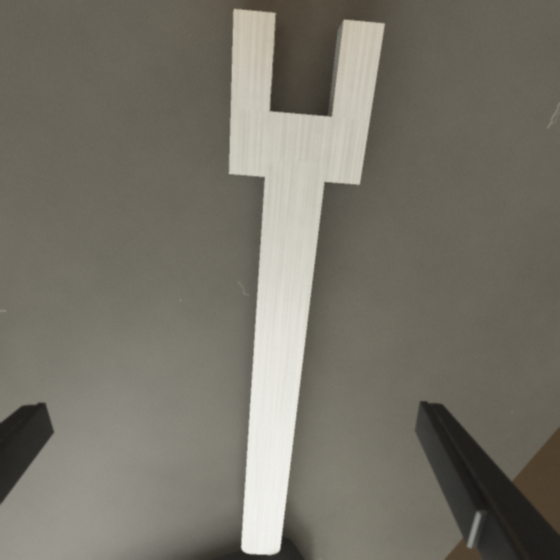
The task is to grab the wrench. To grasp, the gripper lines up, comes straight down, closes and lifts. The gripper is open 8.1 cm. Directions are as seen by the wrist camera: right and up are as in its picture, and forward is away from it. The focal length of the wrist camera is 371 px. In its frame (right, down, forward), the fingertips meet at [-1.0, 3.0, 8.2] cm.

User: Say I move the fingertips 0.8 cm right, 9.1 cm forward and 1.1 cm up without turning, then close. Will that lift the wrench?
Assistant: Yes
